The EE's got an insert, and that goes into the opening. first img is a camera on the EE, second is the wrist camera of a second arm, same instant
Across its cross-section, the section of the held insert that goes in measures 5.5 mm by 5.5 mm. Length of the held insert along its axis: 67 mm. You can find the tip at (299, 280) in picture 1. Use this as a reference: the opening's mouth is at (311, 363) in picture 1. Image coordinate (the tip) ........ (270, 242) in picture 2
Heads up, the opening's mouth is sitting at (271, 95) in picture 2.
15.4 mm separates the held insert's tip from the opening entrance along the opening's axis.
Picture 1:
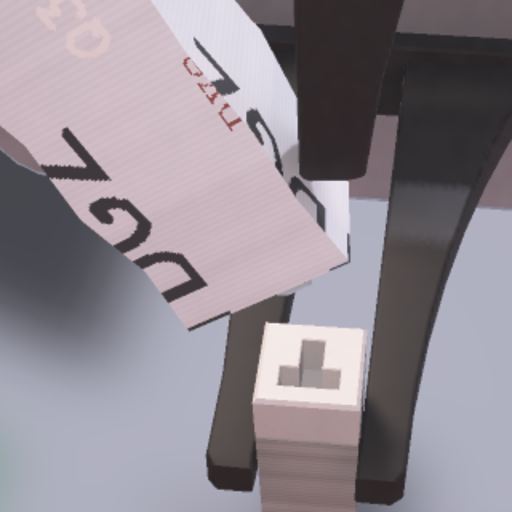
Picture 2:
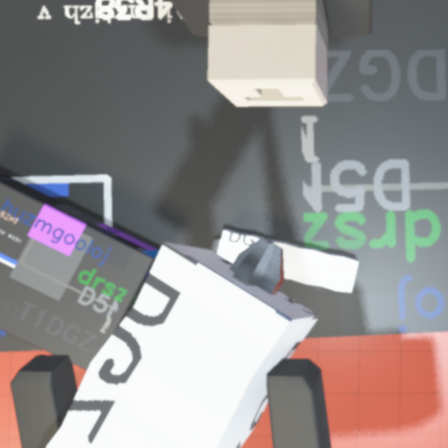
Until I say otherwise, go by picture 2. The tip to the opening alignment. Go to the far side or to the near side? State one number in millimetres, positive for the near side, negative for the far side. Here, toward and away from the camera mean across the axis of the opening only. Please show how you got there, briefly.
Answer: Picture 2: tip at (270, 242), opening at (271, 95)
Picture 1: tip at (299, 280), opening at (311, 363)
Let g be the gap along the axis, d the offset away from picture 2's camera, and s the offset to the right in picture 2
s ≈ 0.1 mm
In picture 2 it looks 15.8 mm out along the axis: 0.97 g + 0.23 d = 15.8
In picture 1 it looks 7.2 mm out along the axis: 0.63 g - 0.74 d - 0.23 s = 7.2
Solving: g = 15.5 mm, d = 3.4 mm
So: 3.4
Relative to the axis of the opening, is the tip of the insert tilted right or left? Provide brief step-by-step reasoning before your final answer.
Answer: Tip at (270, 242)
20 mm back along its center line: (174, 405)
If it were straight, that would be at (267, 431)
The difference has a component of 95.6 px left
At about 9.68 px/mm, that's 95.6 / 9.68 = 9.9 mm
Its rear end leans asin(9.9 / 20) = 30° that way, so its tip points right
So: right
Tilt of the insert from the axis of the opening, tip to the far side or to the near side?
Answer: near side
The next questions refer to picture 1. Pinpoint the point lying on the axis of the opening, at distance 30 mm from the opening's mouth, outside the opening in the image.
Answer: (307, 120)
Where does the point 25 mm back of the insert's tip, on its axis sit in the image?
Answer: (120, 59)
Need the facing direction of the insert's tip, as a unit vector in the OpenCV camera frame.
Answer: [0.51, 0.56, 0.66]
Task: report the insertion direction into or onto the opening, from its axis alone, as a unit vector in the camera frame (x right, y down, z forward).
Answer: [0.01, 0.60, 0.80]
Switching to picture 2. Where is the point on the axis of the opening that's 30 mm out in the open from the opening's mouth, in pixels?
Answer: (267, 385)
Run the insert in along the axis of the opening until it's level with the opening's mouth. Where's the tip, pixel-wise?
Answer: (272, 102)
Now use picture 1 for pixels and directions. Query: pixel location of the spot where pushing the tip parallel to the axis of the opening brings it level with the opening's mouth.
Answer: (302, 388)
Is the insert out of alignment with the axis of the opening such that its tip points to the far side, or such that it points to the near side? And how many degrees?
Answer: near side, 4°
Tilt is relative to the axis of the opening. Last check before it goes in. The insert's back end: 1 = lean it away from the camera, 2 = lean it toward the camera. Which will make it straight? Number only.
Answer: 2
